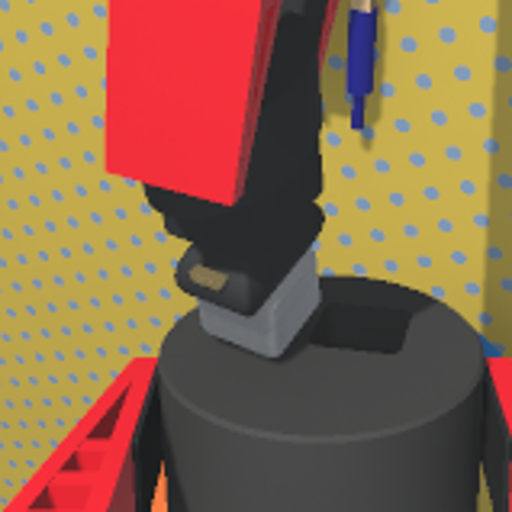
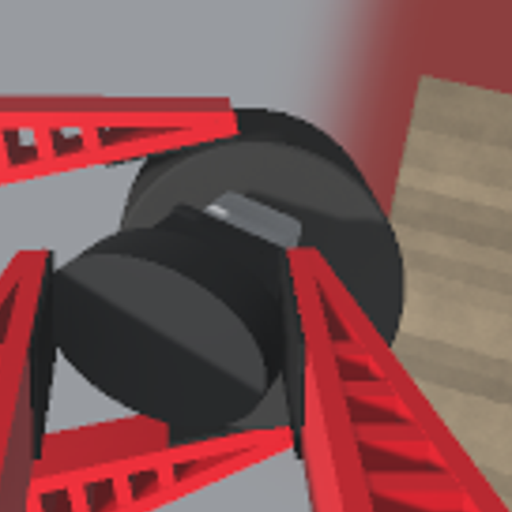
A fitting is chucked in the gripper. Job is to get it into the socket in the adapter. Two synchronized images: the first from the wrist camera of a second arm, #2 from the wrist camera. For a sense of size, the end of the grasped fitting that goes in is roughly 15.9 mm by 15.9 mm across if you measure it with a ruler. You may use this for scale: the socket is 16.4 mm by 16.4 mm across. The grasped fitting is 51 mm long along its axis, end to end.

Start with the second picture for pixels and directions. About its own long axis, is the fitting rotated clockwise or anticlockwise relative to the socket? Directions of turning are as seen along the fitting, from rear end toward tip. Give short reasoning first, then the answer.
Across its tip, its midline runs from (215, 226) to (289, 259)
Matched to the socket, that would run from (213, 238) to (292, 248)
So it's rolled about 17° clockwise
Answer: Clockwise
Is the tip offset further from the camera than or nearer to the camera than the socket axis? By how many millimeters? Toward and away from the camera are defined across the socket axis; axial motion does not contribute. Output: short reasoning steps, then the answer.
The second picture: tip at (252, 243), socket at (293, 318)
The first picture: tip at (262, 315), socket at (361, 327)
Let g be the gap along the axis, d the offset away from the second picture's camera, and s the offset to the right in the second picture
s ≈ -5.0 mm
In the second picture it looks -14.6 mm out along the axis: 0.35 g + 0.94 d + 0.03 s = -14.6
In the first picture it looks 1.9 mm out along the axis: 0.88 g + 0.48 s = 1.9
Solving: g = 4.9 mm, d = -17.2 mm
Answer: 17.2 mm nearer
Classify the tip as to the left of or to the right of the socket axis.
Left
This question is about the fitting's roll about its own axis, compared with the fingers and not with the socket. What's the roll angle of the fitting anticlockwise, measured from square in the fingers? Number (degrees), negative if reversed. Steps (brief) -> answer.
Across its tip, its midline runs from (215, 226) to (289, 259)
Square in the fingers, that would run from (213, 239) to (292, 247)
So it's rolled about 19° clockwise
Answer: -19
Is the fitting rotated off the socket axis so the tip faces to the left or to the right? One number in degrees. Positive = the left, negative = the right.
-19
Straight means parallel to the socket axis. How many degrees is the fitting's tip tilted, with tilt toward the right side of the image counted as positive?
19°
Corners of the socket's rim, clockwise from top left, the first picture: (327, 302), (413, 310), (399, 355), (305, 345)
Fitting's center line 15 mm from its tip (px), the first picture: (252, 251)
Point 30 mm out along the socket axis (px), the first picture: (362, 169)
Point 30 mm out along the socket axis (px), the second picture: (306, 383)
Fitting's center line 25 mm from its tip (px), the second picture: (208, 284)
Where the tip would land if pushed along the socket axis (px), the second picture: (251, 235)
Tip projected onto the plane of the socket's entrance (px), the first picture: (263, 340)
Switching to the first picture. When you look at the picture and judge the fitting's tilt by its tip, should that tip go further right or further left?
The tip should go further left.
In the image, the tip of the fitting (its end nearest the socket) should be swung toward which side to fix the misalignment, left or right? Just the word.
left
